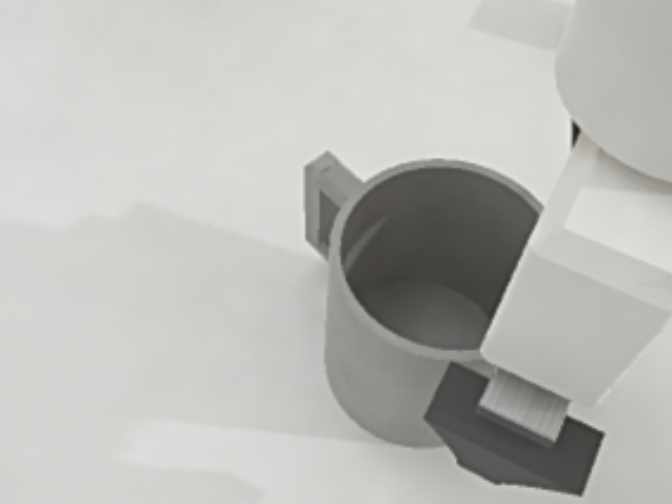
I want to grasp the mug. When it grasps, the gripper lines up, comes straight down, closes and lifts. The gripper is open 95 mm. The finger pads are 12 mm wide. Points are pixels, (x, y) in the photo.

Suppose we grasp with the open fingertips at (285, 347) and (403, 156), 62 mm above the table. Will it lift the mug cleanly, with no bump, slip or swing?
Yes.
